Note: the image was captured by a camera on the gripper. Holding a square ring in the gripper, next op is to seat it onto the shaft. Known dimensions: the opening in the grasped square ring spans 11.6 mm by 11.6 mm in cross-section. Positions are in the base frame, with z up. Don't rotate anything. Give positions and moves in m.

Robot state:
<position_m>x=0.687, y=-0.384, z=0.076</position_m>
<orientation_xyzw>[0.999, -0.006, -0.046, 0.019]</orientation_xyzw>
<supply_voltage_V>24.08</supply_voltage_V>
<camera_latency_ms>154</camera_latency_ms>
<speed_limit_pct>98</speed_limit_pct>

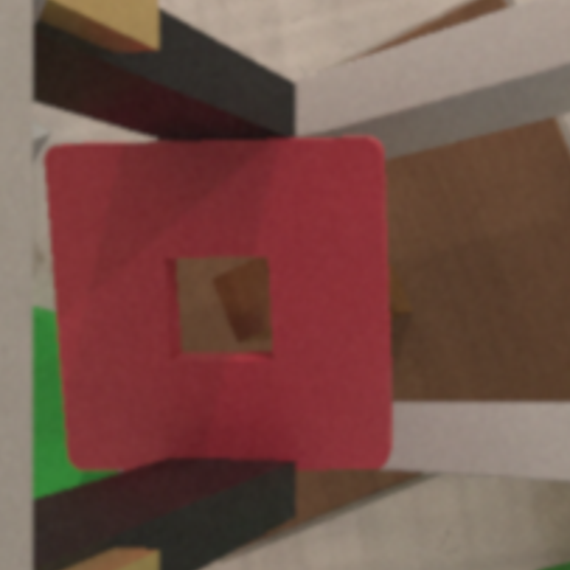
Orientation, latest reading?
[0.999, -0.006, -0.046, 0.019]
